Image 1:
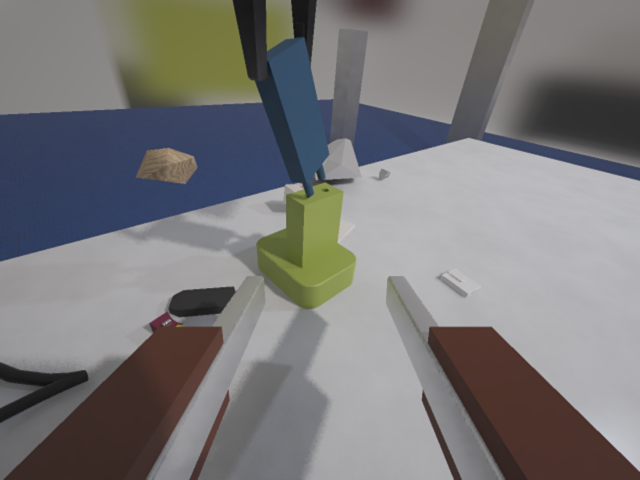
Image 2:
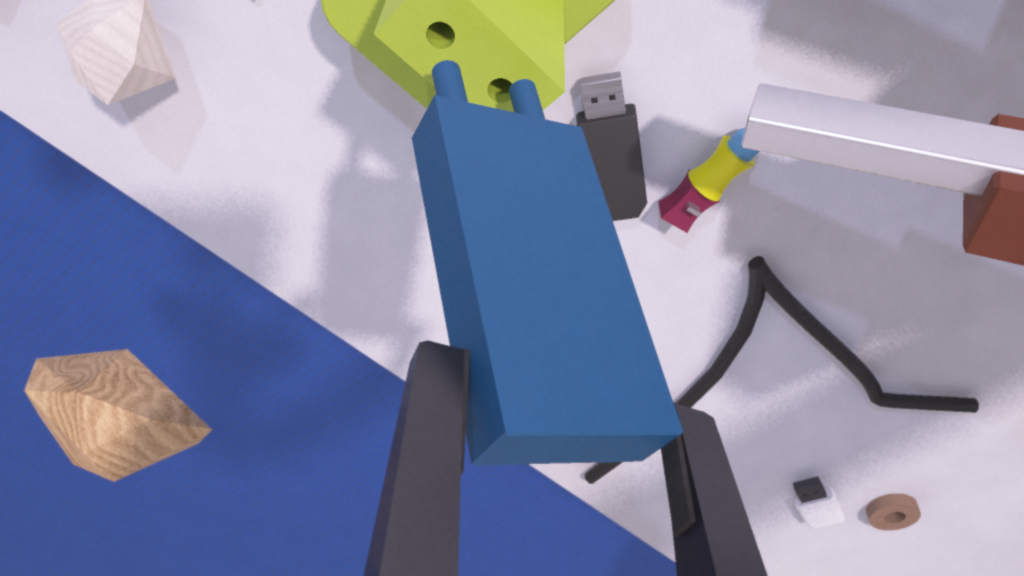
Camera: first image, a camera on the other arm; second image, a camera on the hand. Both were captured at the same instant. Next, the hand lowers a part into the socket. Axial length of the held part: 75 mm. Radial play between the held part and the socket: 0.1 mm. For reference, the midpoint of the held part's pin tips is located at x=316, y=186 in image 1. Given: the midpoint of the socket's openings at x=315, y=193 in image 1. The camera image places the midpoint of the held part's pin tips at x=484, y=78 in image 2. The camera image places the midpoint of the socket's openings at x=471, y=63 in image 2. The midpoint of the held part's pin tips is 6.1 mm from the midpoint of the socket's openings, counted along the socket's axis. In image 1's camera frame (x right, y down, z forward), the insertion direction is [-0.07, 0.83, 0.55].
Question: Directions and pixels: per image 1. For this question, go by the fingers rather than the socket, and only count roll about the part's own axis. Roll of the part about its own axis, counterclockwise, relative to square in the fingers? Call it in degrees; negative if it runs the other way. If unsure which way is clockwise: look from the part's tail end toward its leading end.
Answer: -5.2
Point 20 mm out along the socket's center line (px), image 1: x=317, y=163
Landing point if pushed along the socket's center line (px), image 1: x=315, y=195
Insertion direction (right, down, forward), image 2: [0.04, -0.68, 0.74]
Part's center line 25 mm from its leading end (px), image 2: x=510, y=178
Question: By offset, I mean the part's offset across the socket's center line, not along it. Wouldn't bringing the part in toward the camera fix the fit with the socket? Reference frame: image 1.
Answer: No
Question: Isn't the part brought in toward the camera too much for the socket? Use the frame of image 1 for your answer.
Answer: Yes
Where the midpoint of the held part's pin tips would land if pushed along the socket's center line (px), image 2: x=486, y=63
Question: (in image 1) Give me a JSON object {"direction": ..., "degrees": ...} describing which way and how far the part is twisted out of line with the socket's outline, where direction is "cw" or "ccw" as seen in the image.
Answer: {"direction": "ccw", "degrees": 19.2}
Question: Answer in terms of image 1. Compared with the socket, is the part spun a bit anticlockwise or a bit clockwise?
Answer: anticlockwise
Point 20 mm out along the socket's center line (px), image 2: x=462, y=117
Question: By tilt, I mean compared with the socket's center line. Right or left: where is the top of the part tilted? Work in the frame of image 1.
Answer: left
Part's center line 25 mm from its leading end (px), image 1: x=306, y=151
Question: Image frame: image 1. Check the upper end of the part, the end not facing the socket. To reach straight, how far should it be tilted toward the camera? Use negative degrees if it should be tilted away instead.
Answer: -13.8°
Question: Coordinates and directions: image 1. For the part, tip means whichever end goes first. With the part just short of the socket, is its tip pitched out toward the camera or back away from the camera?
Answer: Back away from the camera
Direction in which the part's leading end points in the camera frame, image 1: [0.20, 0.66, 0.72]
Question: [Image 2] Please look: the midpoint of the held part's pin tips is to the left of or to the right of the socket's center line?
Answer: Right
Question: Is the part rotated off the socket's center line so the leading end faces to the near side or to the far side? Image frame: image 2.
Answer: Near side
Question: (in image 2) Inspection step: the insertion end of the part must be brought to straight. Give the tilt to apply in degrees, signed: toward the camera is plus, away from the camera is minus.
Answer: -13.3°
